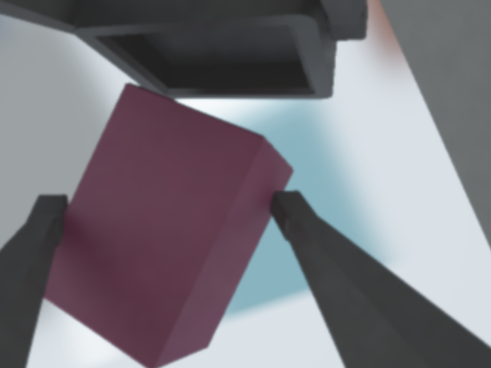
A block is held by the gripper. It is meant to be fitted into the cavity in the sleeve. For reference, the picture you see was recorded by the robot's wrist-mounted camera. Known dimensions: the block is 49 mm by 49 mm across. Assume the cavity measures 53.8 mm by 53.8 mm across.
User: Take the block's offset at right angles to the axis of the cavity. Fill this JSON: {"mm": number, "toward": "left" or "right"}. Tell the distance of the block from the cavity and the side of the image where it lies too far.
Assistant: {"mm": 2.6, "toward": "right"}

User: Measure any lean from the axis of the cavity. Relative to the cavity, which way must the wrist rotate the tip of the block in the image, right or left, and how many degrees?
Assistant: Left, 19.3 degrees

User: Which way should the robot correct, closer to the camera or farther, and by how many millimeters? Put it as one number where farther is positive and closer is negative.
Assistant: -9.5 mm

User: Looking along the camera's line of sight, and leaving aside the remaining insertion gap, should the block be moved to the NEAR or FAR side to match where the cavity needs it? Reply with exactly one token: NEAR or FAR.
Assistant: NEAR

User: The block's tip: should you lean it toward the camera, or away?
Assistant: away

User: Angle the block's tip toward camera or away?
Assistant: away

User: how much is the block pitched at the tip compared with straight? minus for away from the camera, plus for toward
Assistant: +6.3°
